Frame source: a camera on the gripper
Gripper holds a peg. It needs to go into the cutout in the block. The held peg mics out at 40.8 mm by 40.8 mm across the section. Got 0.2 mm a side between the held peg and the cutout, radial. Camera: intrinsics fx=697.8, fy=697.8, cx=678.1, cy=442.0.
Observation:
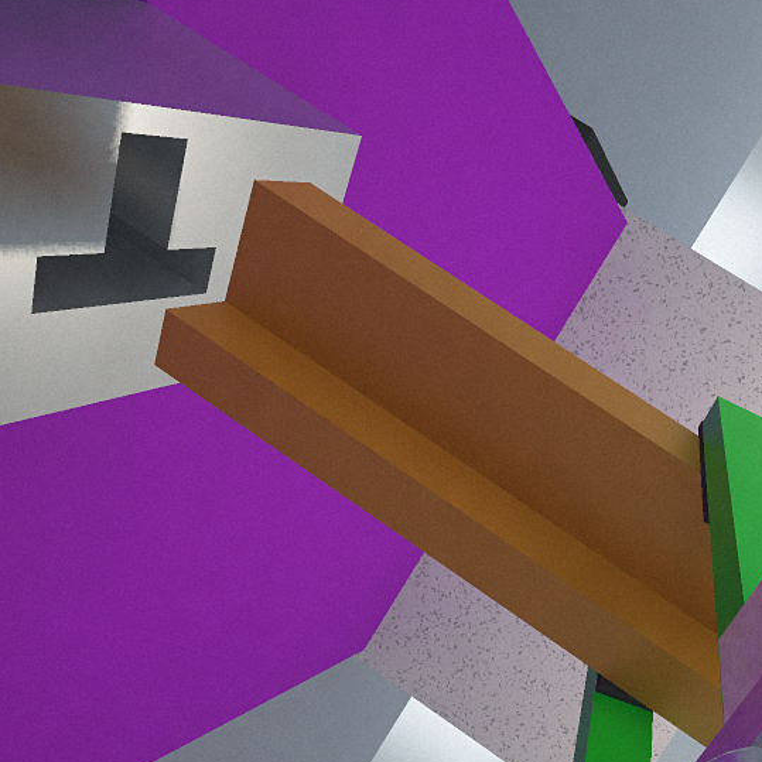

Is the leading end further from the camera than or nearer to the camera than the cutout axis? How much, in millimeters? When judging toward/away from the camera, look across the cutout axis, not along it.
4.3 mm nearer

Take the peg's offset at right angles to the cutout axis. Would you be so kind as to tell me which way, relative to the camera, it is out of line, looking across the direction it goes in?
Toward the camera

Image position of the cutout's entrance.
(141, 223)

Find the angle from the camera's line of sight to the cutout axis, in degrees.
46

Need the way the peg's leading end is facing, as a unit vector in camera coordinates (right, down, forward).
[-0.83, -0.55, 0.08]

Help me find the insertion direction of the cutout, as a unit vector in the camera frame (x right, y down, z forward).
[-0.84, -0.54, 0.08]

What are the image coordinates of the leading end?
(256, 265)

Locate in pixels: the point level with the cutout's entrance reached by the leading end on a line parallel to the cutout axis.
(144, 193)

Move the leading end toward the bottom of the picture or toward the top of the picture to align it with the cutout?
Down

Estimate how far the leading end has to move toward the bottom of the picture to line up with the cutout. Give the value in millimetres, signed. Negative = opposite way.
+6.0
